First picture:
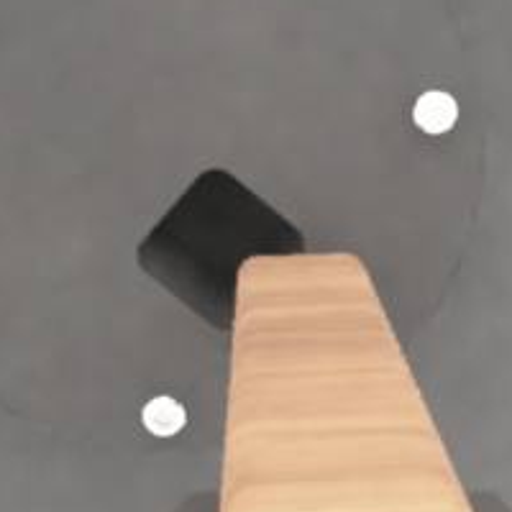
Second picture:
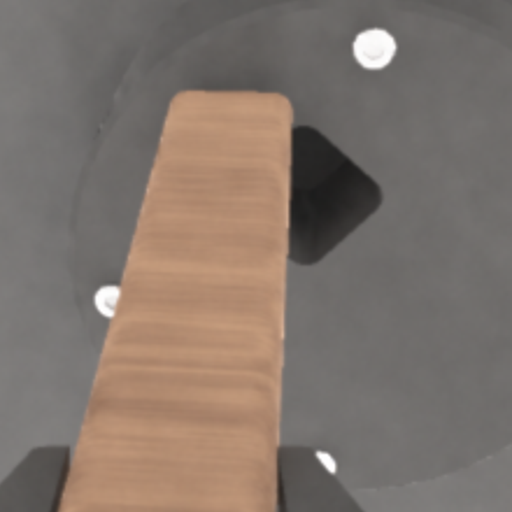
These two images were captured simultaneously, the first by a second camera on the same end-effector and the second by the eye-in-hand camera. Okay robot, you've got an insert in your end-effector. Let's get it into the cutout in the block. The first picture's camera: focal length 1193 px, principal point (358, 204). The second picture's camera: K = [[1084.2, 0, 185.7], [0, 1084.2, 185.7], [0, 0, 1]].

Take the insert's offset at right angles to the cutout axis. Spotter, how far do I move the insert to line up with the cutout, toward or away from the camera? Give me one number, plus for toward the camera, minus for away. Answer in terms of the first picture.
+10 mm

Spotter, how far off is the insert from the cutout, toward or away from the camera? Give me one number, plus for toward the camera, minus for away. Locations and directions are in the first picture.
-10 mm

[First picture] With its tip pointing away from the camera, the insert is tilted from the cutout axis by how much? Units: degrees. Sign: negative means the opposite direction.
5

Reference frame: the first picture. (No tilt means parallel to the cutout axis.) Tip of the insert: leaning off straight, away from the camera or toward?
Away
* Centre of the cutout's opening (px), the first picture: (221, 250)
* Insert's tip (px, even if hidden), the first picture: (302, 315)
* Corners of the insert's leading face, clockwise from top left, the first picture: (245, 263), (356, 259), (358, 365), (249, 370)
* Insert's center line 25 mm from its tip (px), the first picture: (309, 359)
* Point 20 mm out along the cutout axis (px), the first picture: (216, 289)
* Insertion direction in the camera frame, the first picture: [-0.08, -0.23, 0.97]
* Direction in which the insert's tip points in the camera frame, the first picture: [-0.08, -0.15, 0.99]
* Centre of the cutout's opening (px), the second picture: (304, 197)
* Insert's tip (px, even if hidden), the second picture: (231, 143)
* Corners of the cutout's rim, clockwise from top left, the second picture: (218, 198), (303, 116), (392, 196), (305, 273)
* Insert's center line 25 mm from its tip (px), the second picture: (219, 222)
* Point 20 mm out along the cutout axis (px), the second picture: (304, 254)
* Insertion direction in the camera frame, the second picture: [0.10, -0.42, 0.90]
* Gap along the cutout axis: 2 mm
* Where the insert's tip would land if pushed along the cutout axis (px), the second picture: (231, 139)
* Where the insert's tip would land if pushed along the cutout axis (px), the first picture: (302, 311)
